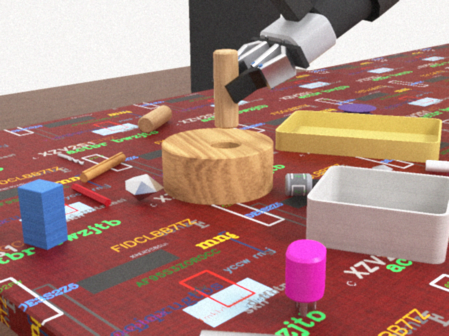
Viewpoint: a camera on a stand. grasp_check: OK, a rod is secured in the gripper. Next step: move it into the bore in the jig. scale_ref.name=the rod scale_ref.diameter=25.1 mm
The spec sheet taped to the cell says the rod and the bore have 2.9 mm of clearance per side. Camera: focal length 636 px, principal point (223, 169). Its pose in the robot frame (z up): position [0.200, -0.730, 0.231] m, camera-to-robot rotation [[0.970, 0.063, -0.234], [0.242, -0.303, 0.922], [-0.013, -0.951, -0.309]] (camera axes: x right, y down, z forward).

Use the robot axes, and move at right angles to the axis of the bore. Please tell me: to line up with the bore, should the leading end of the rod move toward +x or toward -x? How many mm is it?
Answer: 1 mm -x
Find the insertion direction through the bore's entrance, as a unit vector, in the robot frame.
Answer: [0.00, 0.00, -1.00]
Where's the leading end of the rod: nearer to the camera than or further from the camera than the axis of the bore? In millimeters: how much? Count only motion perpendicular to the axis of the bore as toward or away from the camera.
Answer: Unclear from this view: probably between 6 mm nearer and 11 mm further. I'd look again from closer, or from another side.
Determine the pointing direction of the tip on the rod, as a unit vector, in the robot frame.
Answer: [0.00, 0.00, -1.00]
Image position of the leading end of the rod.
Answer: (226, 126)
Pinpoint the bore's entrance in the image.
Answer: (225, 144)
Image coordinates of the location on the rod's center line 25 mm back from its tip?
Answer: (226, 102)
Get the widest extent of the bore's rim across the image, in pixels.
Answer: 29
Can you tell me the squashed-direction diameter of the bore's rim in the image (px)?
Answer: 8
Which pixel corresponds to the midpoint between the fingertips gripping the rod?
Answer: (223, 92)
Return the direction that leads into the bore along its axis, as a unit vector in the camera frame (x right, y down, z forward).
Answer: [0.01, 0.95, 0.31]
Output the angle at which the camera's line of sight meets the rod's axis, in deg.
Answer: 75.9
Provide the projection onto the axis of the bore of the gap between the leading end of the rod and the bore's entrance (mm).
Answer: 19
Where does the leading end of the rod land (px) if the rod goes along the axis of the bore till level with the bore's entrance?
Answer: (226, 143)
